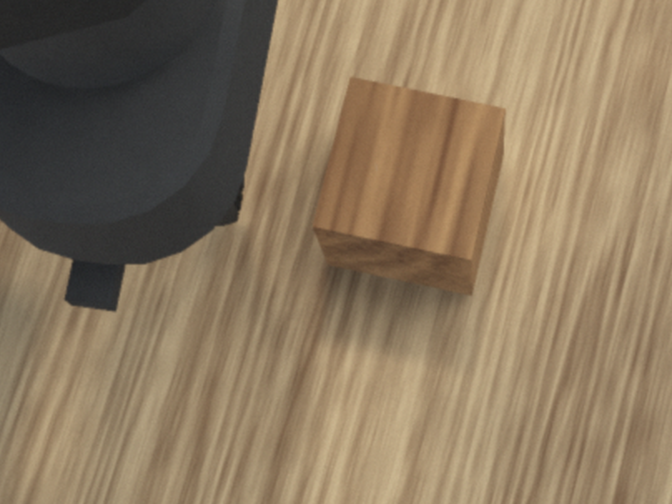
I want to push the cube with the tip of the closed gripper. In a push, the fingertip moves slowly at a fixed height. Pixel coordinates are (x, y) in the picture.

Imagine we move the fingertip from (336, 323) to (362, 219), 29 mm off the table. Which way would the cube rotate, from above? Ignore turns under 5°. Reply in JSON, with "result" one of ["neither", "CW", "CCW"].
{"result": "CW"}

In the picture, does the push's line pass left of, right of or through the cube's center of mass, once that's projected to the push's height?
Left of it

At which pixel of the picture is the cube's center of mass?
(413, 189)
